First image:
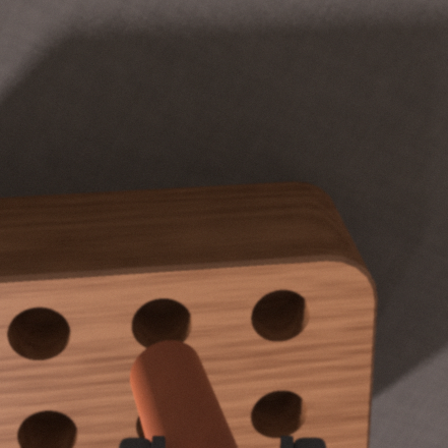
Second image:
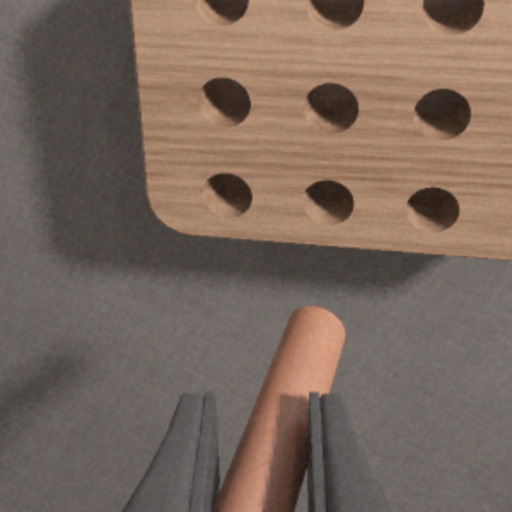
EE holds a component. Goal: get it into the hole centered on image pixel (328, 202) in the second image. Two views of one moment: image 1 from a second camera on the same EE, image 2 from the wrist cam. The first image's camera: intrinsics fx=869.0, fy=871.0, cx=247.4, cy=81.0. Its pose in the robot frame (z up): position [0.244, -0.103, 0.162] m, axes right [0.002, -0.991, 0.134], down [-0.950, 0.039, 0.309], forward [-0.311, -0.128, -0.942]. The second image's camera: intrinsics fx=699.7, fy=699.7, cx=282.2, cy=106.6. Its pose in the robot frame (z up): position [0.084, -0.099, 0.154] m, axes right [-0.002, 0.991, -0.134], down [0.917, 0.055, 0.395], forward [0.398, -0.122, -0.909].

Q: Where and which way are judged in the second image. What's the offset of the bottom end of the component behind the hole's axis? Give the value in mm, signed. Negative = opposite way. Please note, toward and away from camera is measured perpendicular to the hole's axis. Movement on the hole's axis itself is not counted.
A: +9.6

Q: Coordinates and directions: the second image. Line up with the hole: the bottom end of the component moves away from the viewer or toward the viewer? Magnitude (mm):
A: 9.6 mm toward

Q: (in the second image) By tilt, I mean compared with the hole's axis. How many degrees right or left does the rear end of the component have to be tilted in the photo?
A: 8.5° right.

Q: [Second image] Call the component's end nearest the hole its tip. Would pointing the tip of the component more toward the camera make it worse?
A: Yes

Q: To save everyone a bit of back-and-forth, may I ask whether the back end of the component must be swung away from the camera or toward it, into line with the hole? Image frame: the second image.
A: Toward
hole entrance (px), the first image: (162, 324)
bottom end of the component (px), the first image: (166, 373)
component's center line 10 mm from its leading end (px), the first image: (181, 415)
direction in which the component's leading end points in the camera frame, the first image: [-0.28, -0.25, 0.93]
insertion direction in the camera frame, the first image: [-0.13, -0.31, 0.94]
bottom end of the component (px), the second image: (316, 329)
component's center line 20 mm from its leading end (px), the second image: (283, 423)
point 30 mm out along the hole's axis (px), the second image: (314, 298)
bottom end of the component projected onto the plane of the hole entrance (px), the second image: (327, 242)
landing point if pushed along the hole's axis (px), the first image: (159, 275)

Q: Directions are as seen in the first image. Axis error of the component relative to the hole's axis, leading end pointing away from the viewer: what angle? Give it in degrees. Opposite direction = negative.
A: +2.8
